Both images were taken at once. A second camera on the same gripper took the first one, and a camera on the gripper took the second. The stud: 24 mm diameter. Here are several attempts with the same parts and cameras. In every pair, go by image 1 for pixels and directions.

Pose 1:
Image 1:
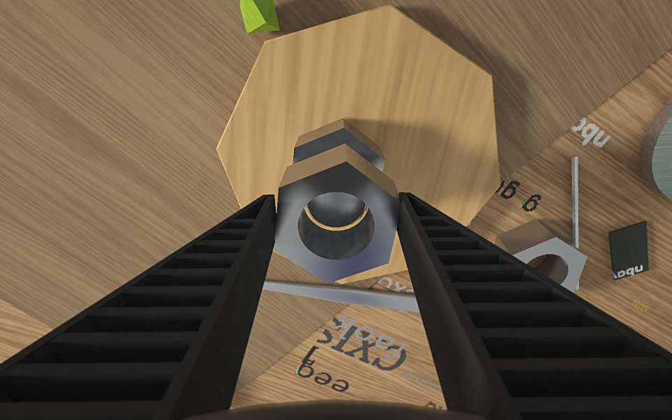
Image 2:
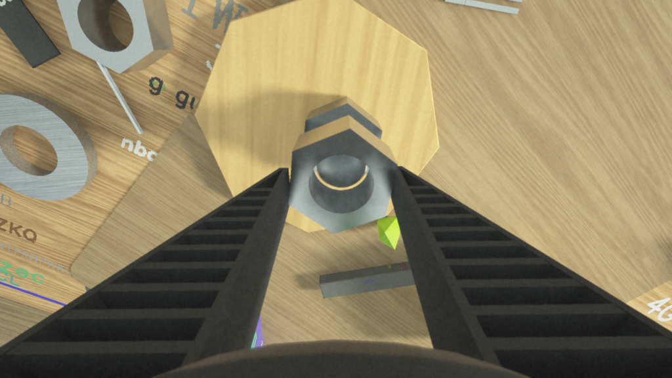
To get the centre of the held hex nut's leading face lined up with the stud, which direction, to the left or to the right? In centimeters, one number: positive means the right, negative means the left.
0.00

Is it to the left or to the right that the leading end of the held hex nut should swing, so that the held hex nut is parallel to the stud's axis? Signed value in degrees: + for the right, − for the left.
0

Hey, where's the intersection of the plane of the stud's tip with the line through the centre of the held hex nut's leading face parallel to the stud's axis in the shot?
(336, 201)

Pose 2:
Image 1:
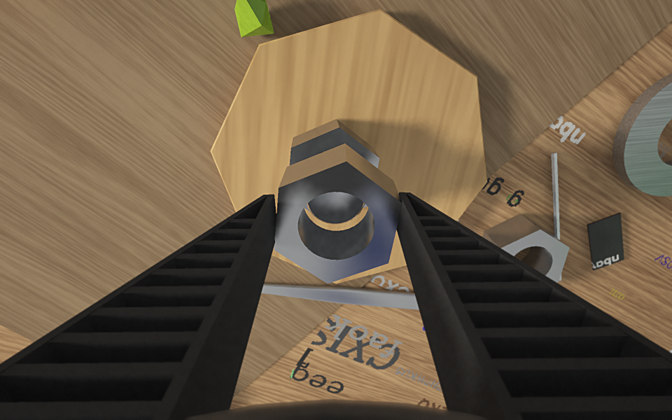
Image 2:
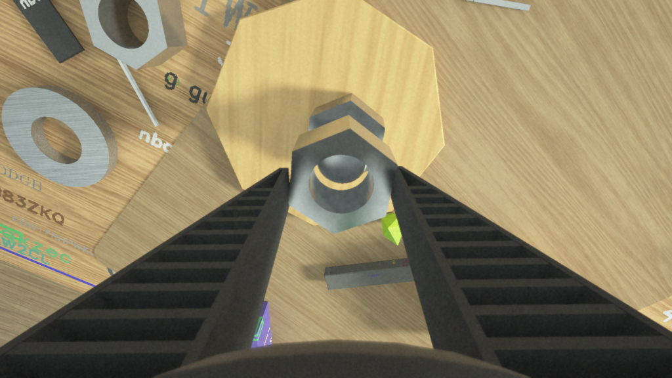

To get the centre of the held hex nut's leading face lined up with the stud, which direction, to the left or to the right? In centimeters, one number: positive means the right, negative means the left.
0.01

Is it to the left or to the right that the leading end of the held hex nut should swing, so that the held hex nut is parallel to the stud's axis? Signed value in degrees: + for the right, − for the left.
-4

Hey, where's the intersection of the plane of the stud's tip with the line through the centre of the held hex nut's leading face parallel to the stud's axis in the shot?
(335, 197)

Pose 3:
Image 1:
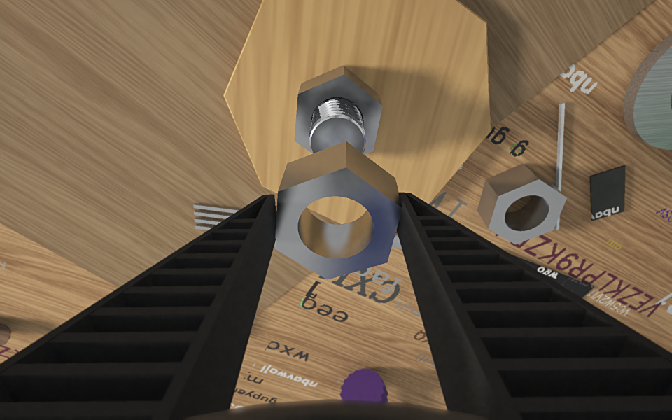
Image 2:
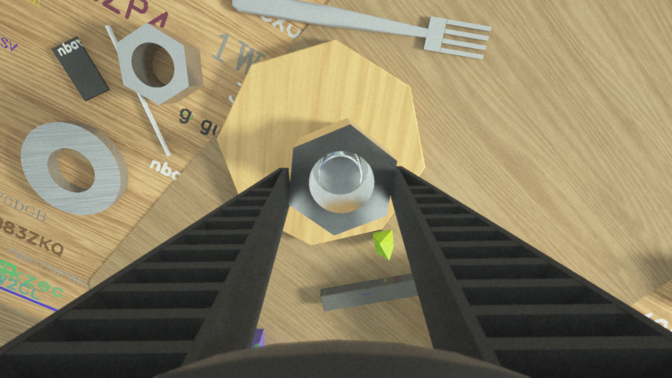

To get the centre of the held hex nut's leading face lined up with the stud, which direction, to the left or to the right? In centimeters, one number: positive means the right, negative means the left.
0.02

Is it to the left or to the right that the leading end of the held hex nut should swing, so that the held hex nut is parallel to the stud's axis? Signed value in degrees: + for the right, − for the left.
-2

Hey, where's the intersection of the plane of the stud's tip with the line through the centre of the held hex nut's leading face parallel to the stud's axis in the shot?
(337, 168)

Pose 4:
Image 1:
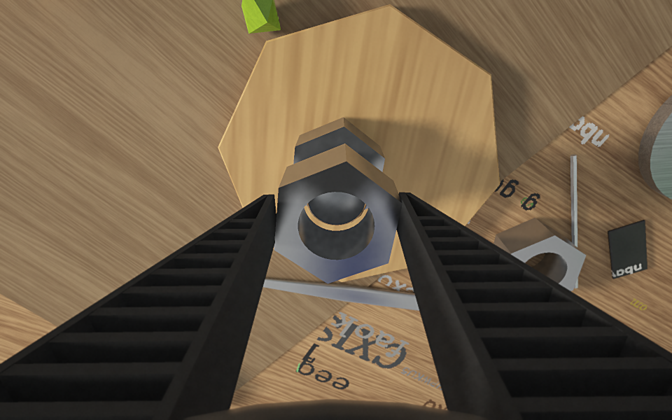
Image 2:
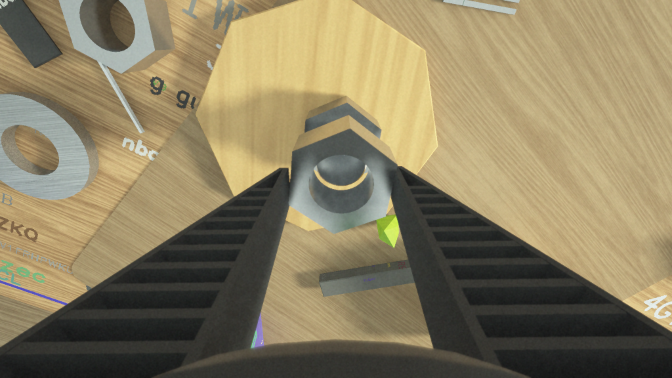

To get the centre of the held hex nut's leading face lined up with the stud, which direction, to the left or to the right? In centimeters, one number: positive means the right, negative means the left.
0.01

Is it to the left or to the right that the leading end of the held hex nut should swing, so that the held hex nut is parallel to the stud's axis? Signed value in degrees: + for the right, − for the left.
0

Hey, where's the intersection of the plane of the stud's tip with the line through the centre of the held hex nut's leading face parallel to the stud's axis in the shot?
(336, 199)
